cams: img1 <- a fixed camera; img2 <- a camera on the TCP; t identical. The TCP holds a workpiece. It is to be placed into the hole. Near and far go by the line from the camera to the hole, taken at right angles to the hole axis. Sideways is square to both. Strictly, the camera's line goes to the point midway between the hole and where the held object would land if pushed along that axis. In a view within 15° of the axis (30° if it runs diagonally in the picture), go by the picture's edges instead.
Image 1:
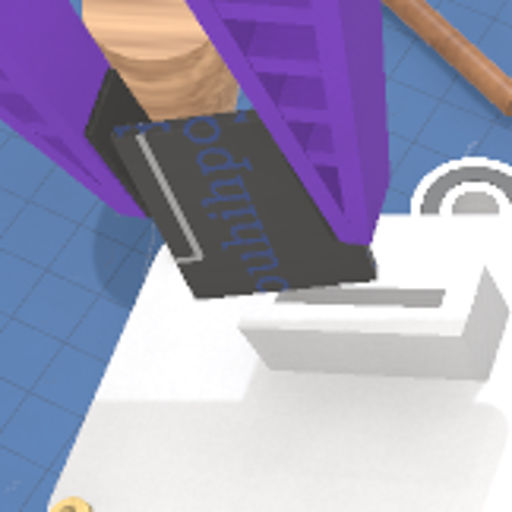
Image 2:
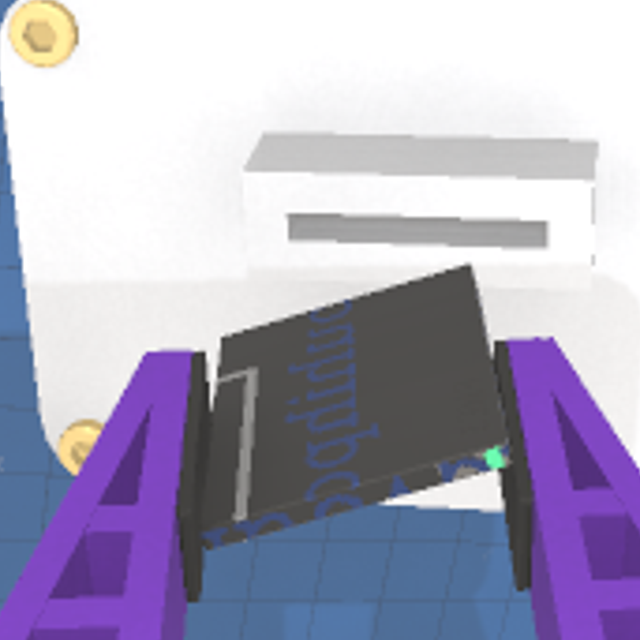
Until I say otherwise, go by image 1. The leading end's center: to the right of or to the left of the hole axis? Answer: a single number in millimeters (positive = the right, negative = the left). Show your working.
Leading end at (286, 285), hole at (358, 296)
Gap along the axis ≈ 8.3 mm
Pushed straight in, it lands at (312, 322)
Its miss has a component of 52.5 px to the left
Scale that way ≈ 7.62 px/mm
Offset = 52.5 / 7.62 = 6.9 mm
So: -6.9
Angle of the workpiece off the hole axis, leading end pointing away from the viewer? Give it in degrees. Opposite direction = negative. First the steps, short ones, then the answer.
If it were straight, the workpiece would be seen about 46° from end-on
It's seen about 40° from end-on
Its tail end leans 46 - 40 = 6° toward the viewer, so its leading end points away from the viewer
So: +6
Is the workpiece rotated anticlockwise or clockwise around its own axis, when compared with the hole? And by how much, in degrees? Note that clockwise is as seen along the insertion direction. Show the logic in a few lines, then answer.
Across its leading end, its midline runs from (196, 295) to (378, 275)
Matched to the hole, that would run from (202, 274) to (373, 296)
So it's rolled about 16° anticlockwise
So: Anticlockwise, 16 deg
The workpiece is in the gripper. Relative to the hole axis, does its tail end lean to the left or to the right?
Right
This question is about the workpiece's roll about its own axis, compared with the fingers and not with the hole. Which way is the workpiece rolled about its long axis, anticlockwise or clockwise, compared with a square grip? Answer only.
Anticlockwise
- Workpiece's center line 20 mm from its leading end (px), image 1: (242, 186)
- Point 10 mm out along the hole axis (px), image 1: (328, 250)
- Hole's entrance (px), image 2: (416, 230)
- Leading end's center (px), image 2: (348, 309)
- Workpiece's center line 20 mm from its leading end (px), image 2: (352, 417)
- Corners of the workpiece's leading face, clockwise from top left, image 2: (221, 336), (470, 262), (477, 282), (229, 355)
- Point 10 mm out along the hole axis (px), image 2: (403, 276)
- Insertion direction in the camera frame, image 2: [0.15, -0.39, 0.91]
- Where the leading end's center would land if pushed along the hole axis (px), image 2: (361, 270)
